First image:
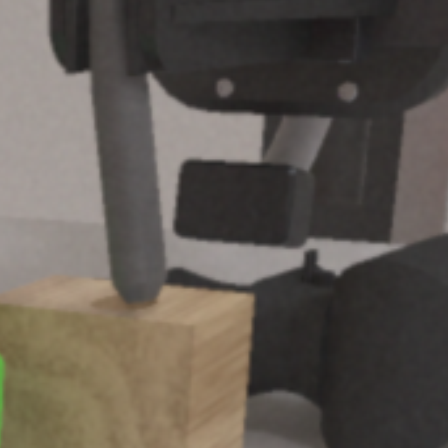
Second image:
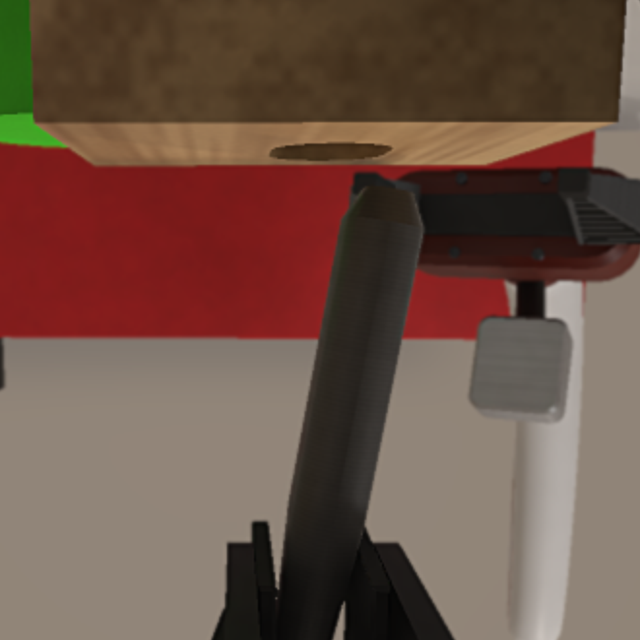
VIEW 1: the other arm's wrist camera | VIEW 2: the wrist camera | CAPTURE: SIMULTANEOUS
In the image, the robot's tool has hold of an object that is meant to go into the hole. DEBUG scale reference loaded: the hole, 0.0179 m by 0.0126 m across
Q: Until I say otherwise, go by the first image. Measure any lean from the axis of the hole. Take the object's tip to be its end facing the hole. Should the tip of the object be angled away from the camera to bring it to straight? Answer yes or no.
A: yes

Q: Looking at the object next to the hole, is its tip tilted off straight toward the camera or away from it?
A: Its tip is tilted off toward the camera.

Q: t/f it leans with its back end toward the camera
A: false

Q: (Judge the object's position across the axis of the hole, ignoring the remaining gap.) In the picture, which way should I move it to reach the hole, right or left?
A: left

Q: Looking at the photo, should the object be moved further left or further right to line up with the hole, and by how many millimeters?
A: Further left, 3.5 mm

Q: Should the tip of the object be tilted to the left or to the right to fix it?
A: The tip should be tilted to the left.

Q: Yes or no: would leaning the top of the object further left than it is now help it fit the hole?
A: no

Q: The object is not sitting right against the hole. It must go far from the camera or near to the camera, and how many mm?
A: Far from the camera, by 14.2 mm.

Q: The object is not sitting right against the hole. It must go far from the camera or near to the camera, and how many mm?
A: Far from the camera, by 14.2 mm.
